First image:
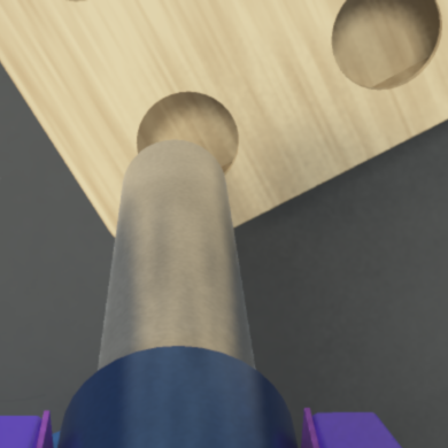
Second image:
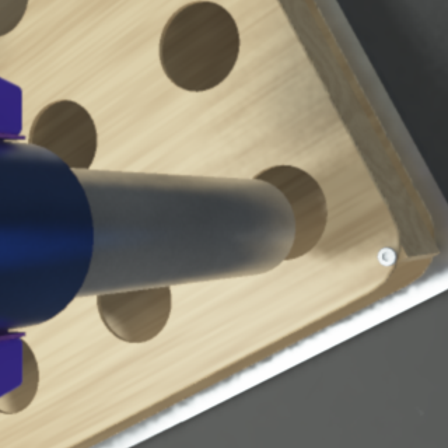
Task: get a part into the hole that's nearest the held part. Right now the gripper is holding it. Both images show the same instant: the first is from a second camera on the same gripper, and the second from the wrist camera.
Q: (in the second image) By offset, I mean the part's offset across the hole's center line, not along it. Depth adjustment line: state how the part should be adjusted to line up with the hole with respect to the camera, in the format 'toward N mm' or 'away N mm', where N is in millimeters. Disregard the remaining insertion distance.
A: away 2.4 mm
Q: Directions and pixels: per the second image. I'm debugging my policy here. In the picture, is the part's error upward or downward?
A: Downward
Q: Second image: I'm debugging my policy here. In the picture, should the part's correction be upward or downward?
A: Upward
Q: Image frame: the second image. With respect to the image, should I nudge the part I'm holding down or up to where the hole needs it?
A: up
